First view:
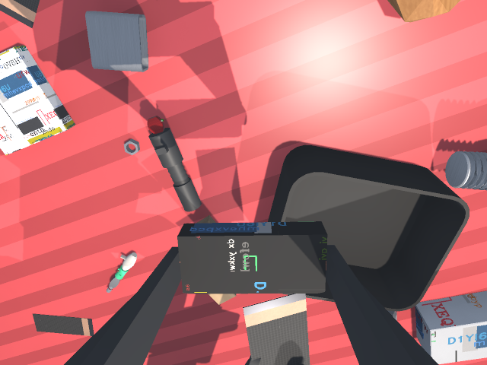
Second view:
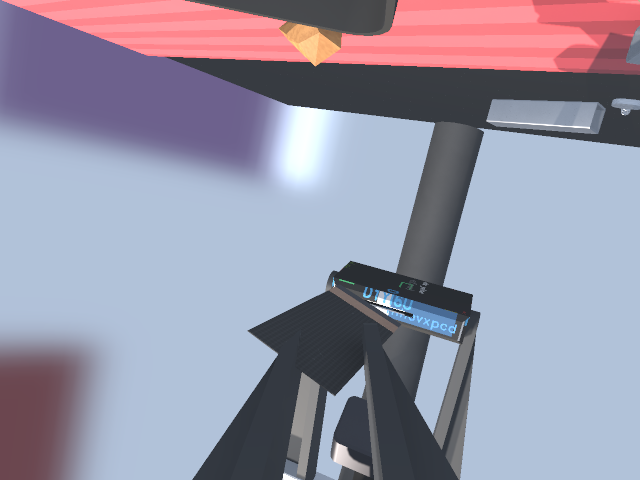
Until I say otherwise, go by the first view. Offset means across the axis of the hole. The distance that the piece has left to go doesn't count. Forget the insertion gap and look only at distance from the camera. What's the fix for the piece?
Move it toward the camera.

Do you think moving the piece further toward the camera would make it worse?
No

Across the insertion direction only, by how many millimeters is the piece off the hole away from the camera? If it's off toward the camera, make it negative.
+3.1 mm

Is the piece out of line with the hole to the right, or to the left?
right

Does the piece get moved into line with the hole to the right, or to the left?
left

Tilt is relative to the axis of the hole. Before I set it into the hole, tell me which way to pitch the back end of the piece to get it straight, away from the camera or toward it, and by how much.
Toward the camera by 7.5°

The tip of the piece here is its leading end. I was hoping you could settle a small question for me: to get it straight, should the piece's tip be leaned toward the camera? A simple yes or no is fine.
No

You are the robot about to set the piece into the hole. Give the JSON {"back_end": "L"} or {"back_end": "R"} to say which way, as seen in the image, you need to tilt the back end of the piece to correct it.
{"back_end": "L"}

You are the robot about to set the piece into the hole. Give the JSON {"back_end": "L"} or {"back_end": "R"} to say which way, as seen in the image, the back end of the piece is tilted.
{"back_end": "R"}
